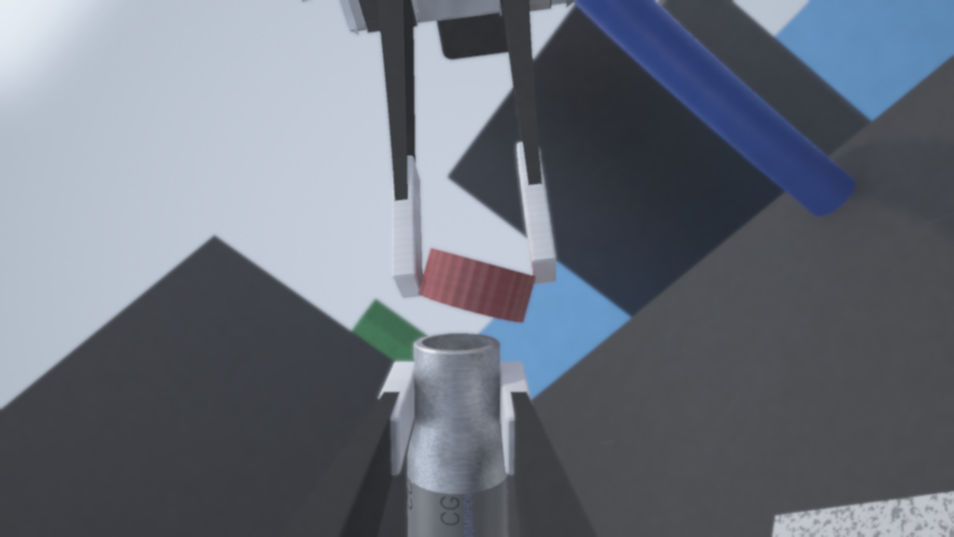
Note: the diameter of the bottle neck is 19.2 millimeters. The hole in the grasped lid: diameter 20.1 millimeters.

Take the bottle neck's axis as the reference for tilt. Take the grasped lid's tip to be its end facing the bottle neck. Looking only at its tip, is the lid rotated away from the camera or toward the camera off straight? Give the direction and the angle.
Toward the camera, 6°

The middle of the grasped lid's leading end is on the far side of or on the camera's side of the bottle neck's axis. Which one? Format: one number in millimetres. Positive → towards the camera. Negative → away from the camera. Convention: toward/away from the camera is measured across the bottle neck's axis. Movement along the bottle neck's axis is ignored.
-10

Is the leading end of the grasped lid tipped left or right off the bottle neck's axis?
Left

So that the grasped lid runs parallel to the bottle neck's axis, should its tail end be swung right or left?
Left
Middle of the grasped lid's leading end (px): (470,307)
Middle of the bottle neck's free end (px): (457,341)
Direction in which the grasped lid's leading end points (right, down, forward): [-0.26, 0.96, 0.01]
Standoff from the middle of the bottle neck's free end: 6 mm
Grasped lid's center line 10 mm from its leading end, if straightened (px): (470,265)
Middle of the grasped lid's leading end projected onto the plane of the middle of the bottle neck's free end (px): (470,332)
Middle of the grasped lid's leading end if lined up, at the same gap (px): (456,315)
